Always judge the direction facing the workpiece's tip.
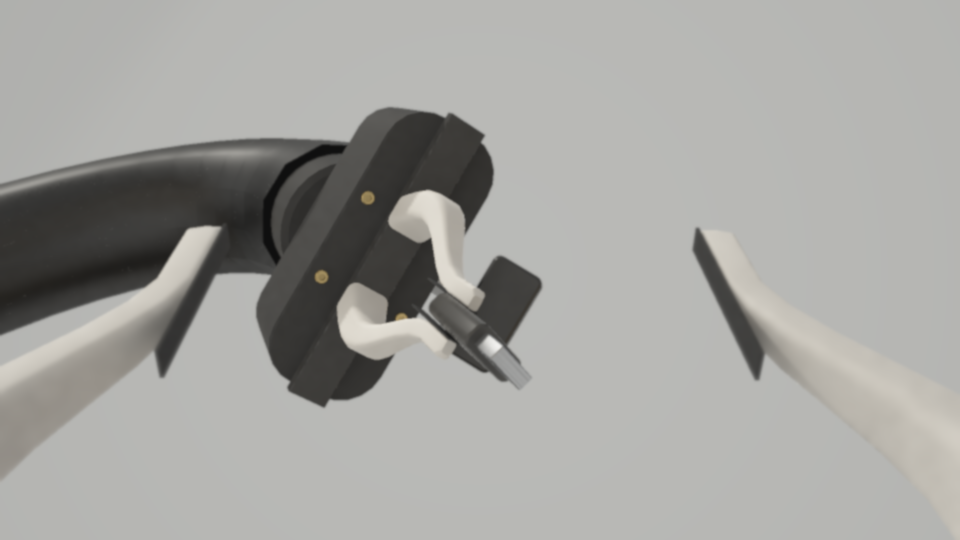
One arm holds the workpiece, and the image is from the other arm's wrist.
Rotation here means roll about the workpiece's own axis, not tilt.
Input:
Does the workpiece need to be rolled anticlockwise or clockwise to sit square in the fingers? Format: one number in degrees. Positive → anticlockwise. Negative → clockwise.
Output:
+17

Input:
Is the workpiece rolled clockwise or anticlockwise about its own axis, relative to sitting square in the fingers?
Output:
Clockwise
